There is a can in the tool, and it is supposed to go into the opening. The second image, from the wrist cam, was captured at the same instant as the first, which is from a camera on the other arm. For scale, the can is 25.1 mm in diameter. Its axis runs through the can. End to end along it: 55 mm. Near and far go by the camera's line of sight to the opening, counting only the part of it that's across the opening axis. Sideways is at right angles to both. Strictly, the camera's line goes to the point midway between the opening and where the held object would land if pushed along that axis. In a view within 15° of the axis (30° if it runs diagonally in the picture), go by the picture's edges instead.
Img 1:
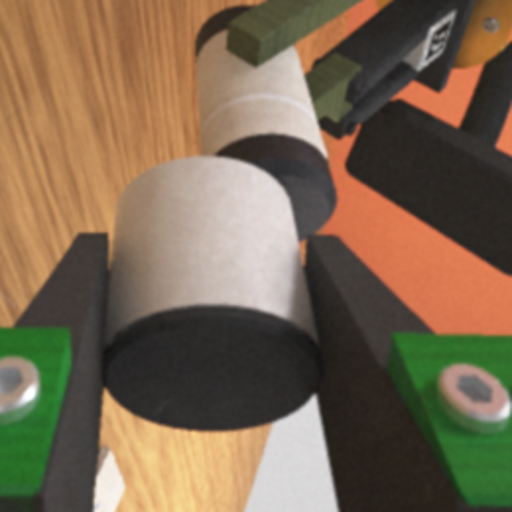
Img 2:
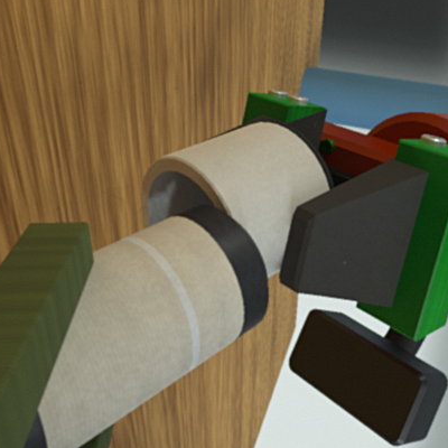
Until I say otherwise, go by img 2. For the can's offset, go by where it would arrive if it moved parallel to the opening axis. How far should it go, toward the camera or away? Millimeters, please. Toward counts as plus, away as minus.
-9.2 mm
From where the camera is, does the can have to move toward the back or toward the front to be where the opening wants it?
back
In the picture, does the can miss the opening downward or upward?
It misses downward in the picture.
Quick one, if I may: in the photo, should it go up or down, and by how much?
Up, 9.1 mm
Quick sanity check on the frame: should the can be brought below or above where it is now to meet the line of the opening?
Above
